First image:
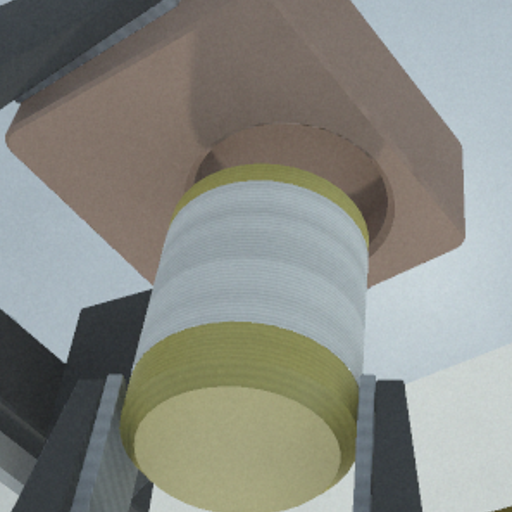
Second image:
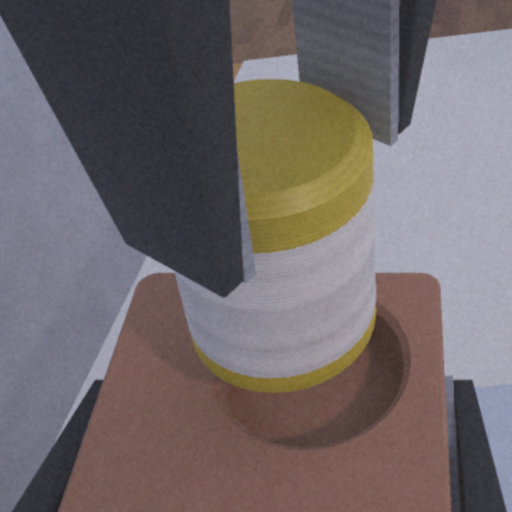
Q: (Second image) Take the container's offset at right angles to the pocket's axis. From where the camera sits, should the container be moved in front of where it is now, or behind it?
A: in front
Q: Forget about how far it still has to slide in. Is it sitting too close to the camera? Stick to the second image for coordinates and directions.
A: No
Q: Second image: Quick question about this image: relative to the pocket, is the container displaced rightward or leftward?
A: It's displaced leftward.
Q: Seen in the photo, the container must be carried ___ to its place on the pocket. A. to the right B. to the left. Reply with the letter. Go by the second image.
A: A
